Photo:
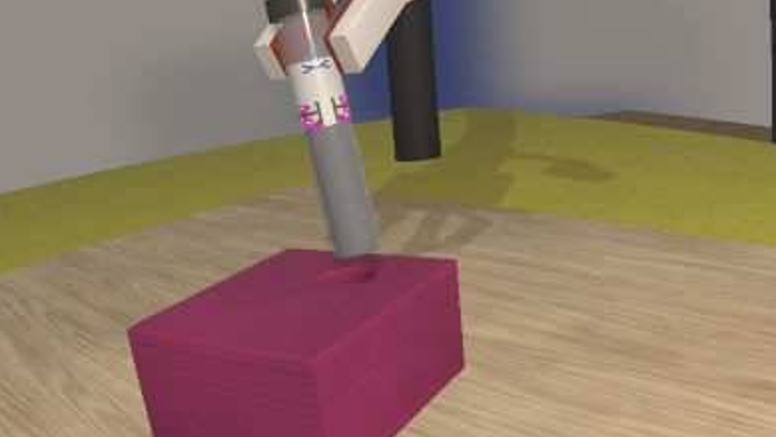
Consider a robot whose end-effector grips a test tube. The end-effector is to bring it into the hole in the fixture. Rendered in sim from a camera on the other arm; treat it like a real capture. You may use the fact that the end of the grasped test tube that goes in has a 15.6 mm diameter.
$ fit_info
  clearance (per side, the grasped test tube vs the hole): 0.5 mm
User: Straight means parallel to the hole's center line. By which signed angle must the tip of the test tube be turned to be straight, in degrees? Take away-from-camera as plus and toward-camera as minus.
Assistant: +4.7°
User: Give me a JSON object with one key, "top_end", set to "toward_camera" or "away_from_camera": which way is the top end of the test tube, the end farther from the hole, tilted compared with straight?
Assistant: {"top_end": "away_from_camera"}
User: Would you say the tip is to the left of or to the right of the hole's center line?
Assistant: right
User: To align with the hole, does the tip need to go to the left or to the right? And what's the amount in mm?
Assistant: 3.8 mm left
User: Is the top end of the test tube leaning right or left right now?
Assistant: Left
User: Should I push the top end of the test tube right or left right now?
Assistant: Right
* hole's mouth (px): (348, 275)
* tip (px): (358, 251)
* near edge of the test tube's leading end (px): (358, 255)
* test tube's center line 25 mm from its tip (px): (338, 173)
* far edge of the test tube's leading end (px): (357, 247)
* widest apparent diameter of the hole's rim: 53 px
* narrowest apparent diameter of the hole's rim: 16 px
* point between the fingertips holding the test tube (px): (306, 58)
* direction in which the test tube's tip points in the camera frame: [0.22, 0.94, 0.25]
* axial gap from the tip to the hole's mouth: 7.4 mm
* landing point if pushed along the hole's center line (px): (360, 274)
